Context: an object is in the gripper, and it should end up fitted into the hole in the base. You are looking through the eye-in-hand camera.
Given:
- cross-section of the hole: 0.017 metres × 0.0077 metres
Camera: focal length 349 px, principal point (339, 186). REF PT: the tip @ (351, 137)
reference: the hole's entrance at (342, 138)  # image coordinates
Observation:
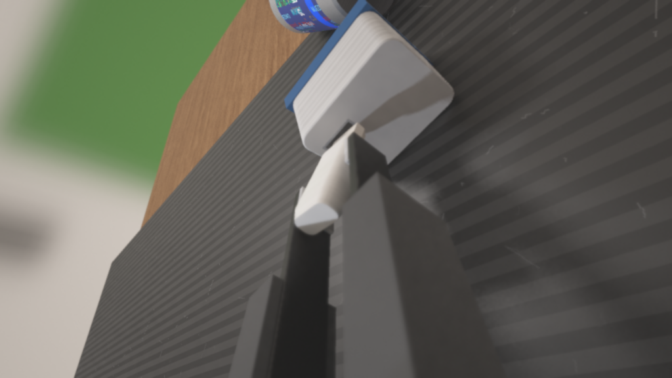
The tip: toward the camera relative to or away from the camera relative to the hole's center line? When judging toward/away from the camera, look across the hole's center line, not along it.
toward
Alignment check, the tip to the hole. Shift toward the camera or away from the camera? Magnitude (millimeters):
away, 2 mm
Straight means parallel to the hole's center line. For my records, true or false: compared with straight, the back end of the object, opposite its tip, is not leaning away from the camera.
True
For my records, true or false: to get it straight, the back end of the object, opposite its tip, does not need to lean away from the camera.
False
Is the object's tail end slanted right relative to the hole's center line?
no
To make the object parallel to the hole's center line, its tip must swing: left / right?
left
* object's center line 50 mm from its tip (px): (318, 214)
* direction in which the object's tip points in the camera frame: [0.26, -0.64, 0.72]
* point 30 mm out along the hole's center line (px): (359, 180)
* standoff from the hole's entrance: 5 mm
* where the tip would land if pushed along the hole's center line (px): (348, 131)
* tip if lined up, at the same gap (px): (345, 144)
